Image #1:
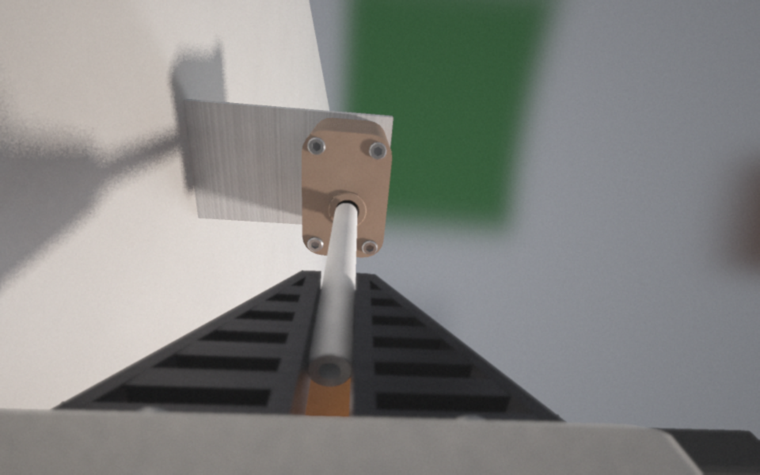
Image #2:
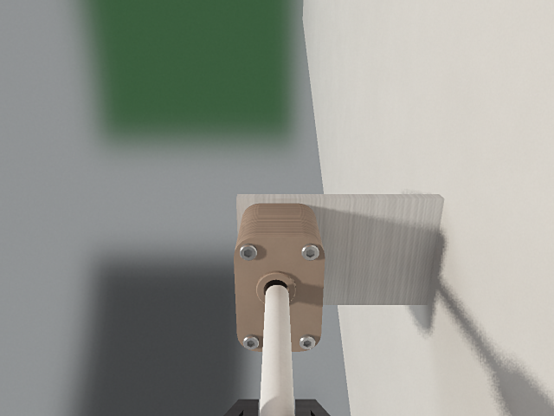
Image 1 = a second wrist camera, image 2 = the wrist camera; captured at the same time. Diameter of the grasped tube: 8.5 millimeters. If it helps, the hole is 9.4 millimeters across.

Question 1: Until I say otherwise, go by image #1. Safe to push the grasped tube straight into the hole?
Yes. It's lined up and straight, so guide it straight in.
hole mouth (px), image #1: [347, 211]
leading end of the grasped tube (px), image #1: [346, 213]
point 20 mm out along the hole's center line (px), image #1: [345, 232]
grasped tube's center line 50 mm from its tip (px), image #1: [338, 285]
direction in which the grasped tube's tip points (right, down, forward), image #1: [-0.04, -0.43, 0.90]
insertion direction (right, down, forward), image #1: [-0.04, -0.43, 0.90]
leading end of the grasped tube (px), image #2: [277, 295]
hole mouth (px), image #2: [276, 290]
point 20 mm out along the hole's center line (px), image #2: [275, 324]
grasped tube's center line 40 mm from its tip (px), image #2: [277, 378]
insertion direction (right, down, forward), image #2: [0.00, -0.35, 0.94]
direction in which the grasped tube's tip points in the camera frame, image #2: [0.00, -0.35, 0.94]
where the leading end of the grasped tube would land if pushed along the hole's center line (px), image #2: [277, 290]
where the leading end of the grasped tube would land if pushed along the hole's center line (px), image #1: [346, 211]
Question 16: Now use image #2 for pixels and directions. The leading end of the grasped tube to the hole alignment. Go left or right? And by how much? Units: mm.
0 mm
